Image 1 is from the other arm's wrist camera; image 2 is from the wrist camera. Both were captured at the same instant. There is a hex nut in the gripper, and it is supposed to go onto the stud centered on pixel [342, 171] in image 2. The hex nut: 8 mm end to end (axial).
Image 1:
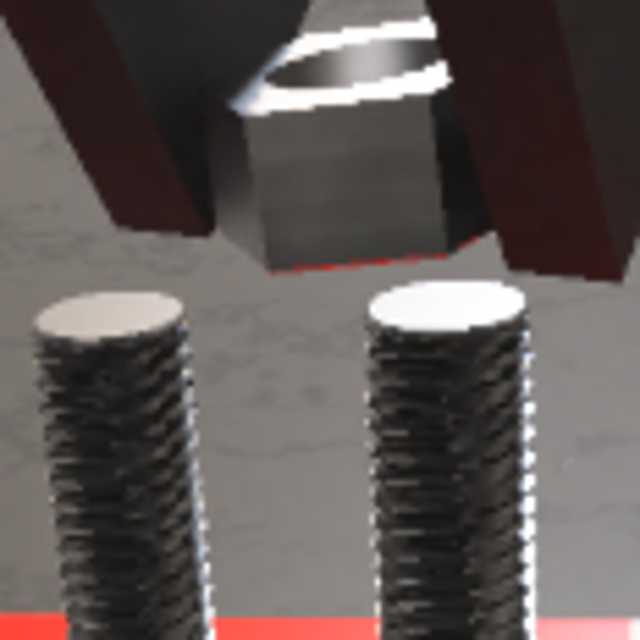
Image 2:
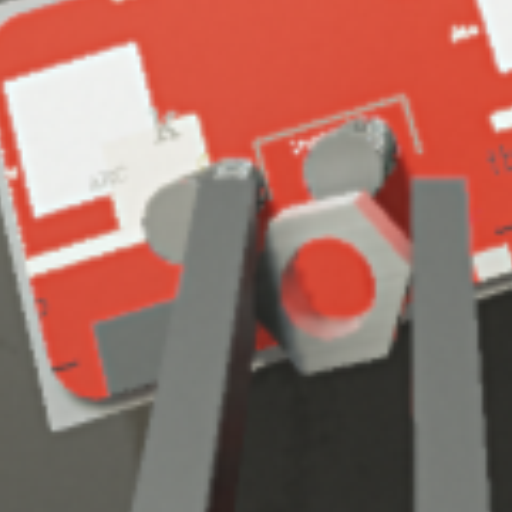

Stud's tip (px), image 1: [445, 304]
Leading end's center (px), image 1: [383, 219]
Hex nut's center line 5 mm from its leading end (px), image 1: [371, 127]
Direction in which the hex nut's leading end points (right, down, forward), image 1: [0.20, 0.88, 0.43]
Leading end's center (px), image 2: [341, 270]
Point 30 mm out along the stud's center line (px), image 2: [313, 197]
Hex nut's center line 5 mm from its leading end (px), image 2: [333, 280]
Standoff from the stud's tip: 8.2 mm
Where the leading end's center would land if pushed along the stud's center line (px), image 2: [347, 259]
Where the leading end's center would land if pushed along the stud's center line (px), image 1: [389, 362]
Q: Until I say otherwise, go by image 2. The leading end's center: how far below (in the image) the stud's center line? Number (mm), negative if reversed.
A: +10.2
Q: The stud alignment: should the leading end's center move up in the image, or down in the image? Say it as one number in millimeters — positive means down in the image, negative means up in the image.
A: -10.2
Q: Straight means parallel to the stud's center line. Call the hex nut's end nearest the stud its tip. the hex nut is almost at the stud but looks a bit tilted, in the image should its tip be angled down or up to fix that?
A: its tip should be angled down.
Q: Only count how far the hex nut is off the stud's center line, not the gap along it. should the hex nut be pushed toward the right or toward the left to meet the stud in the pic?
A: toward the left
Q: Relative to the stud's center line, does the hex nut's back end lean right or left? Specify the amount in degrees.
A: Left, 4°
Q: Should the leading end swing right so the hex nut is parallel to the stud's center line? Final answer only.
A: No
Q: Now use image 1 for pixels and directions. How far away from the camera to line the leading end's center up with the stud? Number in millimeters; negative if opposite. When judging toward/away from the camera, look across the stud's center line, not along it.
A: +9.7
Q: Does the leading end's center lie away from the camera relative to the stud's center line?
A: No
